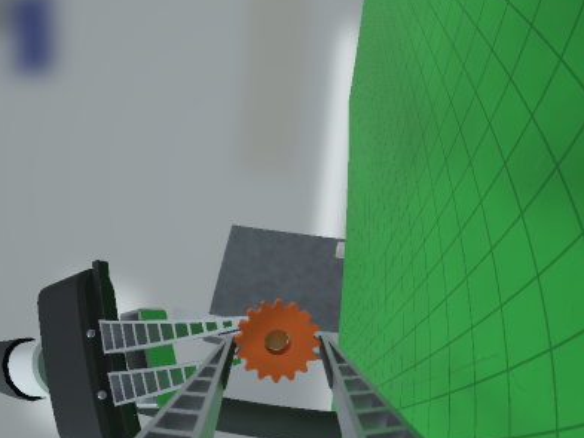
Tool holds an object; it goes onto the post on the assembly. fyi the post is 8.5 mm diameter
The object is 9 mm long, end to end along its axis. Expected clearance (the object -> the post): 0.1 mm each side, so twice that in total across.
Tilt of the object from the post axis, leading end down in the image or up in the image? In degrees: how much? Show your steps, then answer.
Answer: Leading end at (276, 337)
10 mm back along its center line: (277, 343)
If it were straight, that would be at (277, 341)
The difference has a component of 2.0 px down in the image
At about 2.97 px/mm, that's 2.0 / 2.97 = 0.7 mm
Its tail end leans asin(0.7 / 10) = 4° that way, so its leading end points up in the image
So: 4° up
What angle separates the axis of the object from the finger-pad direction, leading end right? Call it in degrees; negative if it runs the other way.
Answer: -3
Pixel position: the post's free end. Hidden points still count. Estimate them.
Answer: (276, 337)
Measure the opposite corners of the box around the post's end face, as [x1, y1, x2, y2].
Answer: [264, 325, 288, 348]
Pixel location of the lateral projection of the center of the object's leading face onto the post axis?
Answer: (276, 337)
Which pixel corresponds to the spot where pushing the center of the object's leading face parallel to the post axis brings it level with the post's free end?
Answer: (276, 337)
